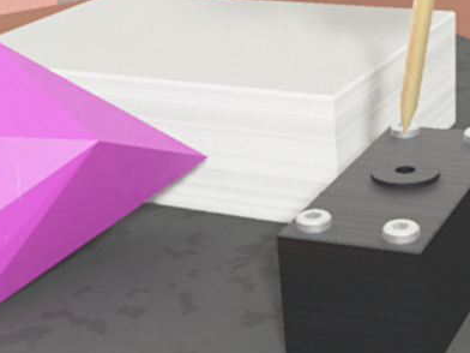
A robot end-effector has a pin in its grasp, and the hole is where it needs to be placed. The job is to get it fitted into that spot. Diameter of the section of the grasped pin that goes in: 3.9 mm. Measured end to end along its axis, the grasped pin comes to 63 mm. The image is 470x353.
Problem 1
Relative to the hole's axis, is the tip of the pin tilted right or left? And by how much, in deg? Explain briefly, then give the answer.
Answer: Tip at (404,133)
20 mm back along its center line: (418,38)
If it were straight, that would be at (402,37)
The difference has a component of 16.6 px right
At about 5.06 px/mm, that's 16.6 / 5.06 = 3.3 mm
Its top leans asin(3.3 / 20) = 9° that way, so its tip points left
Answer: Left, 9 deg
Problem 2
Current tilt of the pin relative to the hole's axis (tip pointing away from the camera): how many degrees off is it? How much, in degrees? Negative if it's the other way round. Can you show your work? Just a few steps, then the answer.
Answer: Tip at (404,133)
20 mm back along its center line: (418,38)
If it were straight, that would be at (402,37)
The difference has a component of 0.3 px closer to the camera
At about 1.32 px/mm, that's 0.3 / 1.32 = 0.2 mm
Its top leans asin(0.2 / 20) = 1° that way, so its tip points farther from the camera
Answer: 1
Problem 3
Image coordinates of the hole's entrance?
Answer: (405,169)
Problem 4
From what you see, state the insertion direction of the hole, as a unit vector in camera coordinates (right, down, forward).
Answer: [0.05, 0.89, 0.46]
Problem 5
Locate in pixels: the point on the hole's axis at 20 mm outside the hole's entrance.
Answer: (403,77)
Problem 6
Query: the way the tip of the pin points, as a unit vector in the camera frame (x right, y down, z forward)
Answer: [-0.12, 0.87, 0.47]
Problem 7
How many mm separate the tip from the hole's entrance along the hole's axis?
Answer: 8.3 mm
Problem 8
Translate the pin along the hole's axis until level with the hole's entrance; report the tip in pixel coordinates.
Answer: (404,170)
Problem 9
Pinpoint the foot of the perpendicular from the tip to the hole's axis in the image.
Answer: (404,132)
